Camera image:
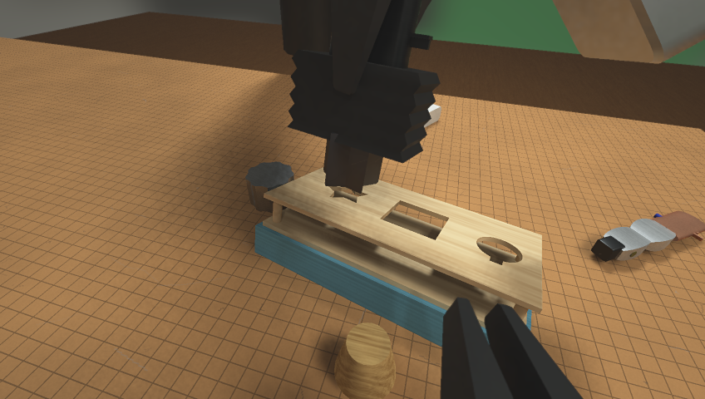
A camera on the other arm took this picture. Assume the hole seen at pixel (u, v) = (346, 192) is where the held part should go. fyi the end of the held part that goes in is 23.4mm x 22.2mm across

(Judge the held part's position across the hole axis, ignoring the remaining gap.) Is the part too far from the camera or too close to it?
Too close to the camera, by 53.8 mm.
